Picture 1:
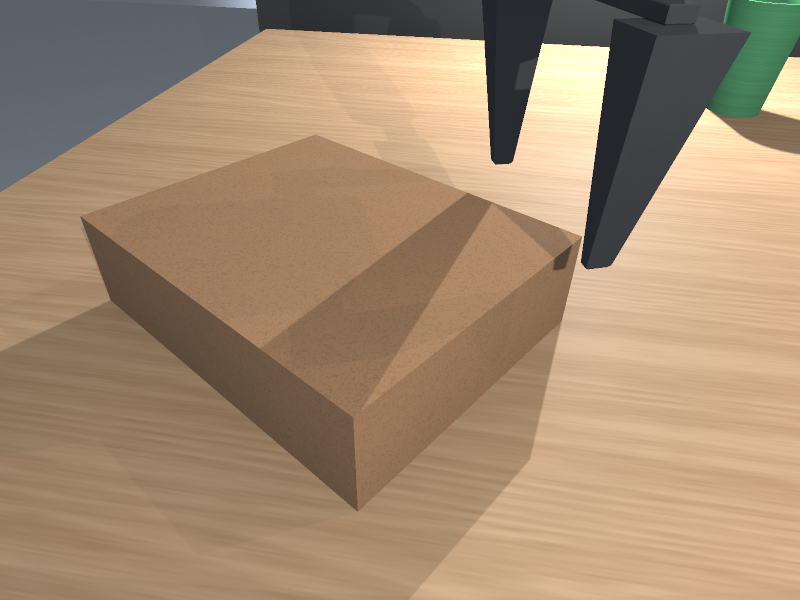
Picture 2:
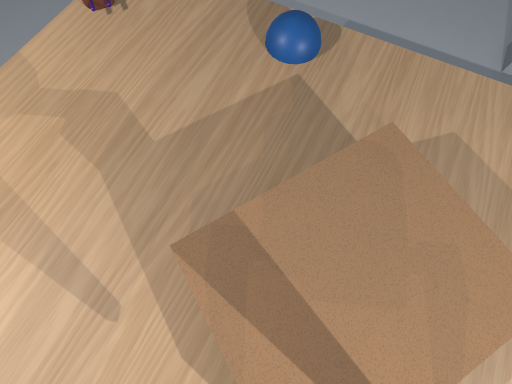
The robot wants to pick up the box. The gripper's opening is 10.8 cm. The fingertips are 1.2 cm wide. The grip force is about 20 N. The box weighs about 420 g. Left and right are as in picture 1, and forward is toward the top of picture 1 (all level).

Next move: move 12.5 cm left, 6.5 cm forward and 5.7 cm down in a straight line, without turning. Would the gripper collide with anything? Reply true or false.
true
